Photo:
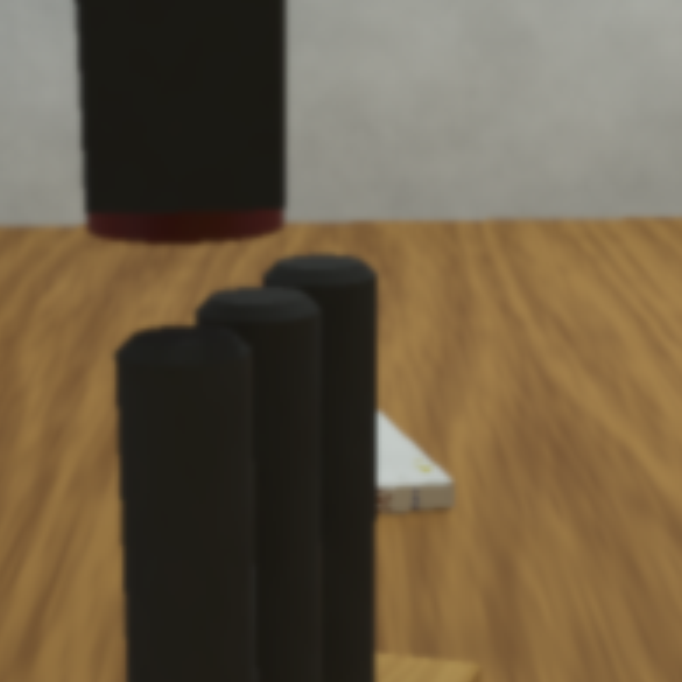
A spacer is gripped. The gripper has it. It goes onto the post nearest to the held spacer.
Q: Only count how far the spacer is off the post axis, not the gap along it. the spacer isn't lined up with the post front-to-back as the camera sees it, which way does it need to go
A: forward, toward the camera

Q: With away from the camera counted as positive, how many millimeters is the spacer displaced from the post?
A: 3 mm

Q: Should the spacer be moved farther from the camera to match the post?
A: No

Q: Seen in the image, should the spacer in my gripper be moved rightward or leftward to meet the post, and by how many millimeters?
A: Leftward, 1 mm
